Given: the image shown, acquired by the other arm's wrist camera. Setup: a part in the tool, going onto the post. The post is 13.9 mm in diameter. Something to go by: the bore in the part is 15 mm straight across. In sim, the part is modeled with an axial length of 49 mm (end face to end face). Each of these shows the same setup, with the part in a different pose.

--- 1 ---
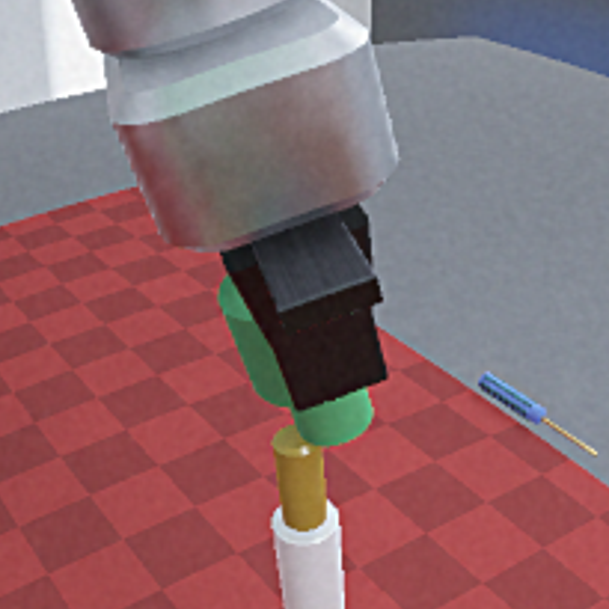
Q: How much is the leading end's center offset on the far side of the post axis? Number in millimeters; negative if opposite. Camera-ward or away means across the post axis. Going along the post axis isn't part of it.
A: 2.6

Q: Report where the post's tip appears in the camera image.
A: [296, 436]

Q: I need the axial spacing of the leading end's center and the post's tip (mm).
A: 2.7

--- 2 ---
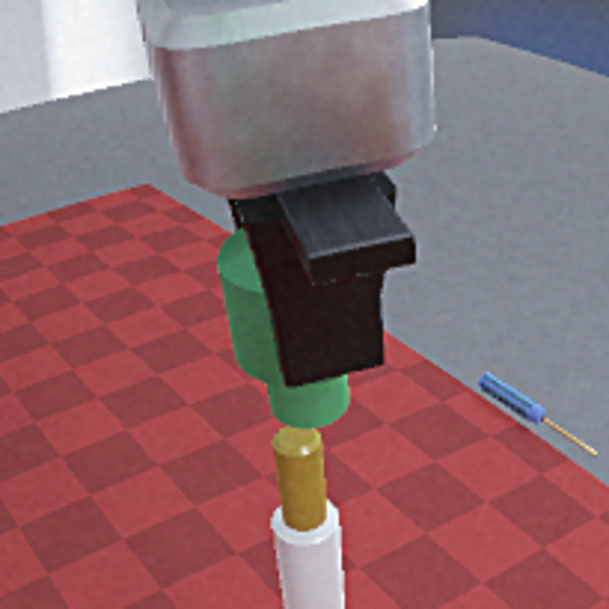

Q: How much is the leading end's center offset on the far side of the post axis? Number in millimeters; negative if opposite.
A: 1.0

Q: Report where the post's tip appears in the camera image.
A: [296, 436]

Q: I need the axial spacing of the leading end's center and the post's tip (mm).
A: 10.9

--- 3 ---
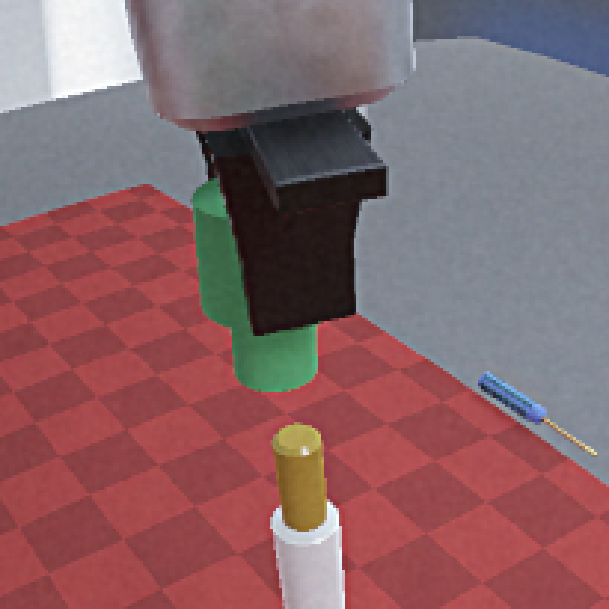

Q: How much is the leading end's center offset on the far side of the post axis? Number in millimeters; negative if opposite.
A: -1.5

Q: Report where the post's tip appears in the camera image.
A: [296, 436]

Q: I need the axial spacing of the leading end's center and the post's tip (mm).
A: 24.6

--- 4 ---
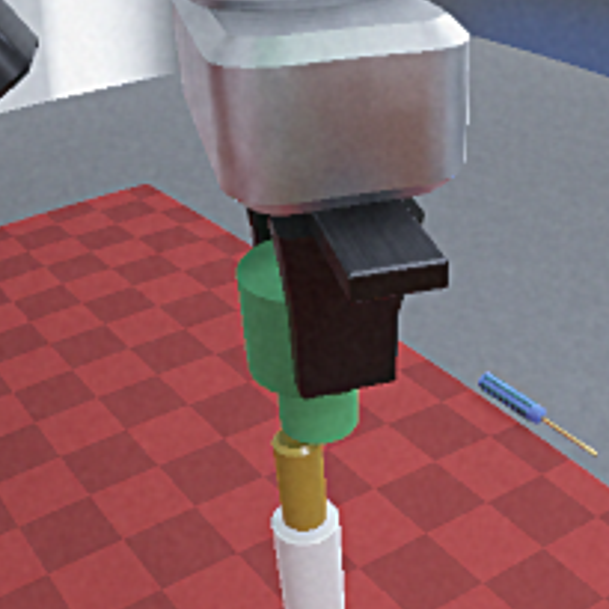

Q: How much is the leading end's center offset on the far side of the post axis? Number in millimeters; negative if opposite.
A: 1.6

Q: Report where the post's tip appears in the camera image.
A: [296, 436]

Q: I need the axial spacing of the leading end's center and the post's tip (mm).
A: 4.0

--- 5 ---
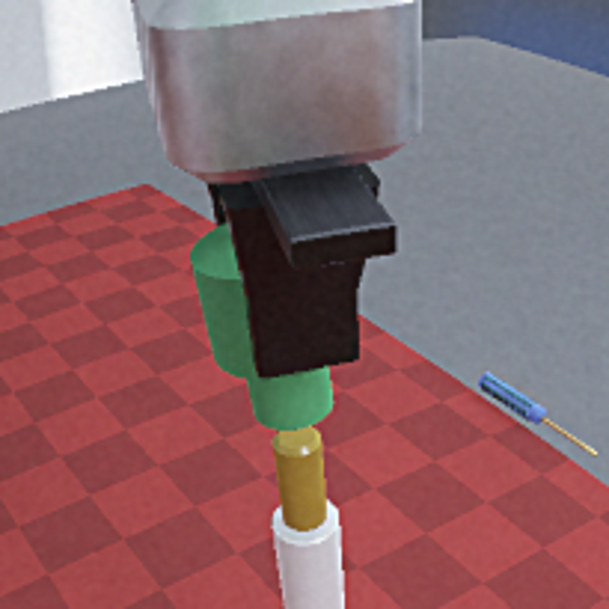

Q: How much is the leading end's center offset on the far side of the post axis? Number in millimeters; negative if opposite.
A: -2.2

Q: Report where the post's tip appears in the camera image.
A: [296, 436]

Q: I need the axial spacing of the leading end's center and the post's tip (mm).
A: 12.5

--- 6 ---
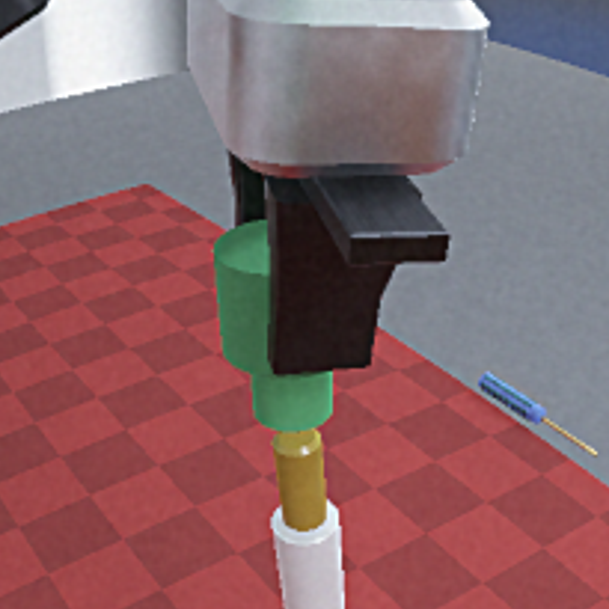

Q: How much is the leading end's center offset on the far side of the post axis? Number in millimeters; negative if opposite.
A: 0.3

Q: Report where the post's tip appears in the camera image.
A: [296, 436]

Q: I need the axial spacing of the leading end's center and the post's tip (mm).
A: 9.3

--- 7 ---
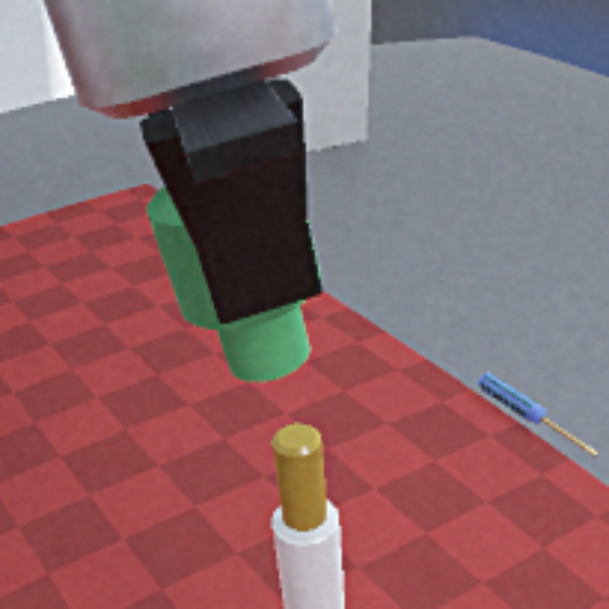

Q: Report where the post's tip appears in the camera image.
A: [296, 436]

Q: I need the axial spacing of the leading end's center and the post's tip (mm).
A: 27.6

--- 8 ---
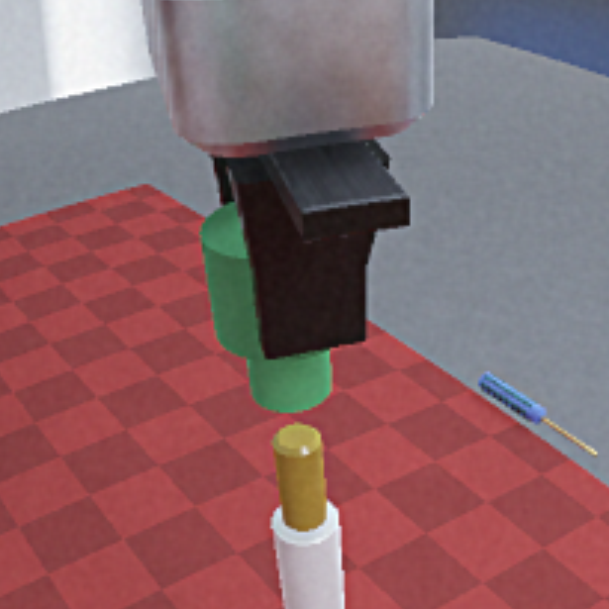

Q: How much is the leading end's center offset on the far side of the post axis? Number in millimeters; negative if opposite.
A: 0.0

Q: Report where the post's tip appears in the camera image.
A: [296, 436]

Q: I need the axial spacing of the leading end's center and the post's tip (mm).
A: 17.0
